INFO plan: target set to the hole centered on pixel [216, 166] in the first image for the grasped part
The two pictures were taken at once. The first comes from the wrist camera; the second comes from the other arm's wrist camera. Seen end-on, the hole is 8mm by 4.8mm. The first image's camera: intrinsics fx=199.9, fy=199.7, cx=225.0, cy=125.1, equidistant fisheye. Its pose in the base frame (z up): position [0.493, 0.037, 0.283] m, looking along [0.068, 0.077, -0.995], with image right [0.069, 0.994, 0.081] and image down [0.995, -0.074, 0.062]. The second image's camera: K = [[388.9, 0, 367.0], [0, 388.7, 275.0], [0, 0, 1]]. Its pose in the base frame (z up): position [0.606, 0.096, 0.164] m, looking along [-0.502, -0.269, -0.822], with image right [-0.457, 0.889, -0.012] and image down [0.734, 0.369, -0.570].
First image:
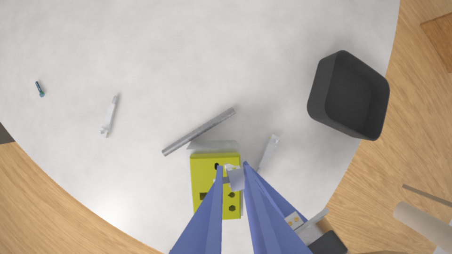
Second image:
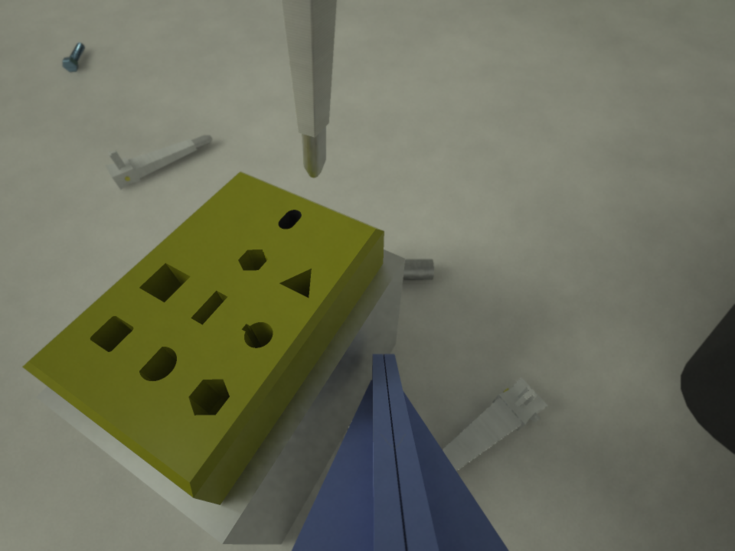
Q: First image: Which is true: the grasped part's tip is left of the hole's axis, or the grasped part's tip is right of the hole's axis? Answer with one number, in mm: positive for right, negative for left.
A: 8.2
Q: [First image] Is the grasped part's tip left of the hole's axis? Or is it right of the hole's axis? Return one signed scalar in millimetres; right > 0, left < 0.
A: 8.2
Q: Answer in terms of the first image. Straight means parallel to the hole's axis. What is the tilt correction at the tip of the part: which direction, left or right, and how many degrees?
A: Right, 2°
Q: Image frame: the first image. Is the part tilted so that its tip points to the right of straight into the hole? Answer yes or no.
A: no
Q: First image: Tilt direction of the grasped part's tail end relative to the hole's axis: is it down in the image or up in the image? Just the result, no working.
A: Up
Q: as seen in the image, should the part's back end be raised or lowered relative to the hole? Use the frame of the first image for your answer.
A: it should be lowered.
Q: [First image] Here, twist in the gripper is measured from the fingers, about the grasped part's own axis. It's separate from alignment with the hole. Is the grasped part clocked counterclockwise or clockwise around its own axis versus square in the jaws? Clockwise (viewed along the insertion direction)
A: Counterclockwise
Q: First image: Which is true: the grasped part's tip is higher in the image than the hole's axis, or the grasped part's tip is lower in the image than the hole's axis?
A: Higher
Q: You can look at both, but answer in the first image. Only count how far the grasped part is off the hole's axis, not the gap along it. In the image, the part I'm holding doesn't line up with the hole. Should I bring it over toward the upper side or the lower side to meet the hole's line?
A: lower
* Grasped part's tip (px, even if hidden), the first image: (226, 166)
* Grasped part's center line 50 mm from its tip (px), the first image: (233, 175)
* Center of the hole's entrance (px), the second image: (290, 219)
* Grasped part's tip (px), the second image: (315, 173)
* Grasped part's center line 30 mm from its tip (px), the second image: (311, 42)
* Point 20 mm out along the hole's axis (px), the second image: (275, 163)
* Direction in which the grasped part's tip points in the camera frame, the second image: [-0.08, 0.64, 0.76]
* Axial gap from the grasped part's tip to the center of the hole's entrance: 17.0 mm
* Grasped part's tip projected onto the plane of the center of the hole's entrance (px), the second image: (322, 219)
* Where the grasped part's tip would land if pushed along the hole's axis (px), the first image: (224, 162)
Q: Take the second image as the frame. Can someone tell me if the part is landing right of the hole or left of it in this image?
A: It's landing right of it.
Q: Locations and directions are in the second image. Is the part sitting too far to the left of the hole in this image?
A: No
